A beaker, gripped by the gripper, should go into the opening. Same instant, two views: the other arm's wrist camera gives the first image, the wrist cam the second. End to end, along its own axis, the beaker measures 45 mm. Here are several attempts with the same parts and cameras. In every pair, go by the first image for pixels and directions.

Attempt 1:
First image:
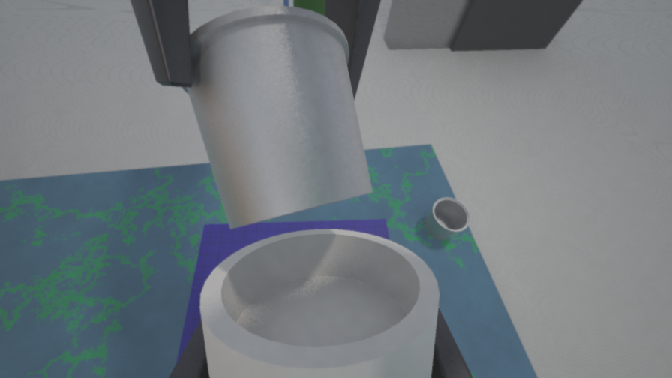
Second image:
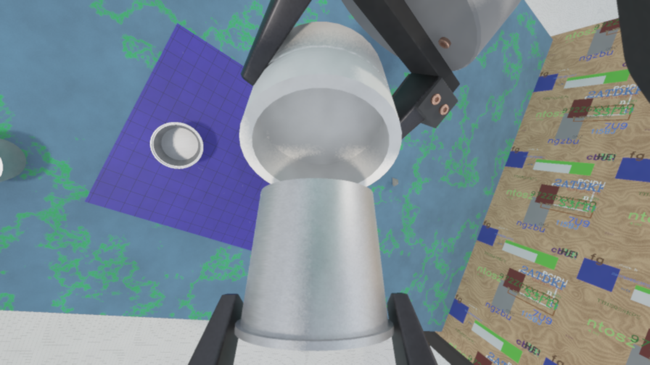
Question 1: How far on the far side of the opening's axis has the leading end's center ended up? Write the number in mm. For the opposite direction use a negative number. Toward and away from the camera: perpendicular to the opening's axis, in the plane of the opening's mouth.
8
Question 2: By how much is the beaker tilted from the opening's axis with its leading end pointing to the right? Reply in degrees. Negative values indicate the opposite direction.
13
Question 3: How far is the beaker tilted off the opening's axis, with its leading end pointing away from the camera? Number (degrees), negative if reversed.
-18
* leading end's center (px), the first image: (304, 210)

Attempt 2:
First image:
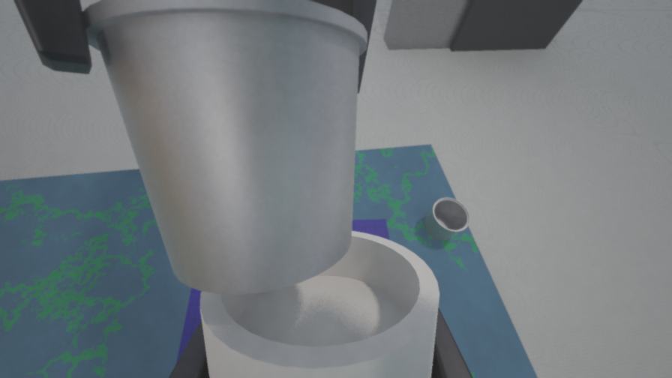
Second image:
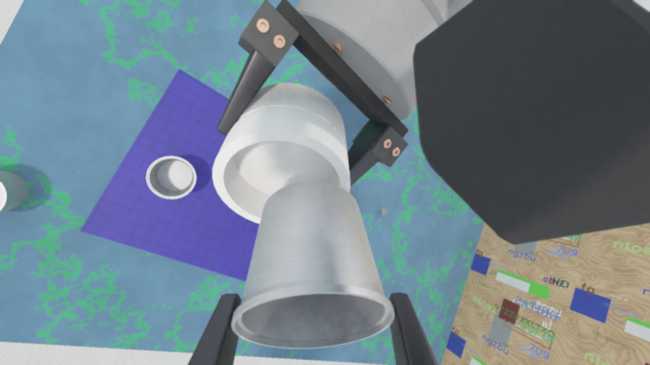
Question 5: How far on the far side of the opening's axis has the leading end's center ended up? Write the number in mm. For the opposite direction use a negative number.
-3
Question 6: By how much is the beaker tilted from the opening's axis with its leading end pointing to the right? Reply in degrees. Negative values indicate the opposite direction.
3
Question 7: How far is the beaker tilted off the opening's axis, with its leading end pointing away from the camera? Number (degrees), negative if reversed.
2
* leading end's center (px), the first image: (268, 239)

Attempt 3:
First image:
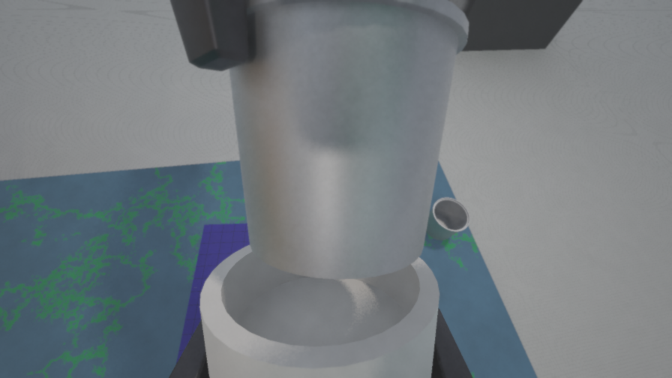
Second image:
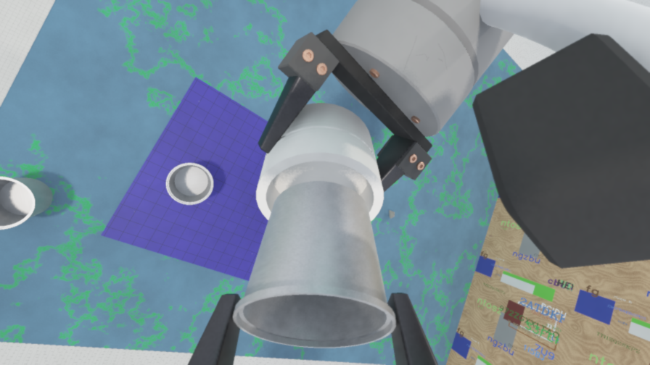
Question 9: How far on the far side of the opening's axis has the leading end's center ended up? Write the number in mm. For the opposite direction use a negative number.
-5
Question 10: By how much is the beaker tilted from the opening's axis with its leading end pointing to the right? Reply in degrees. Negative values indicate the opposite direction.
-1
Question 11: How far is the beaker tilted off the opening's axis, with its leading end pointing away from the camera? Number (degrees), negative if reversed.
-1
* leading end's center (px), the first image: (336, 234)

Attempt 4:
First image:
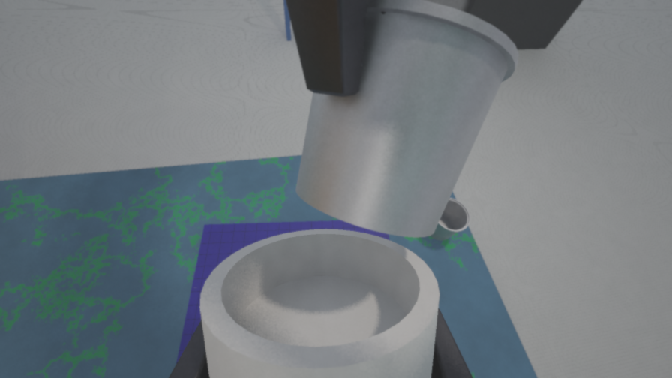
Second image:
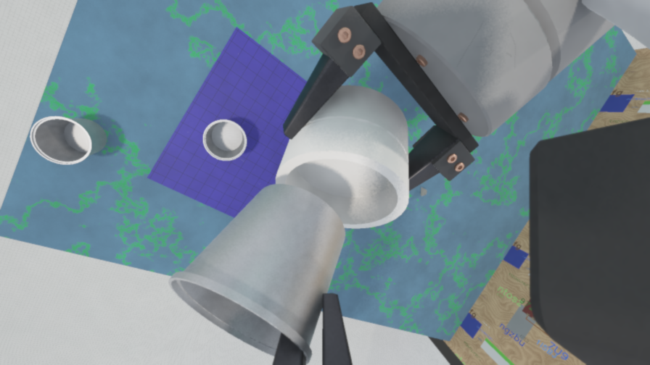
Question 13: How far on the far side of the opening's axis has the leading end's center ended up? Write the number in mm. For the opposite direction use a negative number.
9
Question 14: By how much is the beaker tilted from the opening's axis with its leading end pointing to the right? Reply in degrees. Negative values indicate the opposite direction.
-15
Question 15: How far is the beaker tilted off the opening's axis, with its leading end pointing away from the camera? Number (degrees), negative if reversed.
-2
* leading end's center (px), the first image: (364, 205)

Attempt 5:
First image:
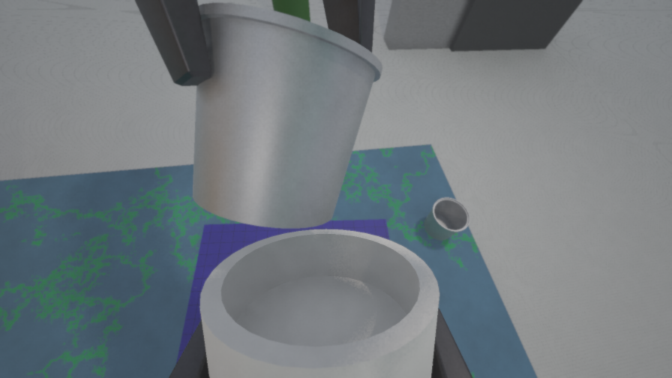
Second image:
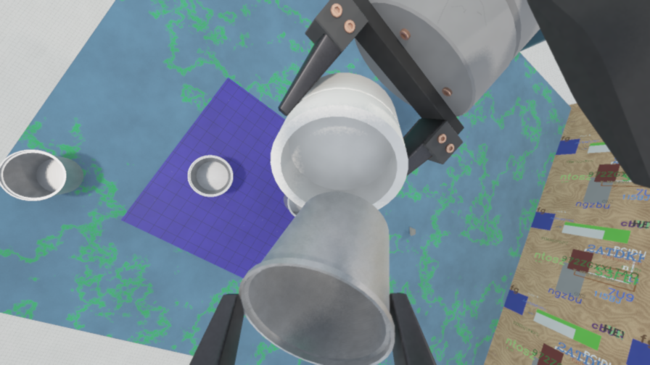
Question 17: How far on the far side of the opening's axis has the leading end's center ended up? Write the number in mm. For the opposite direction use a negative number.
15
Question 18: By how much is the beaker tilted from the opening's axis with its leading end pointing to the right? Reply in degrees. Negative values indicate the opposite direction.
-13
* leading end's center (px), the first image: (268, 200)
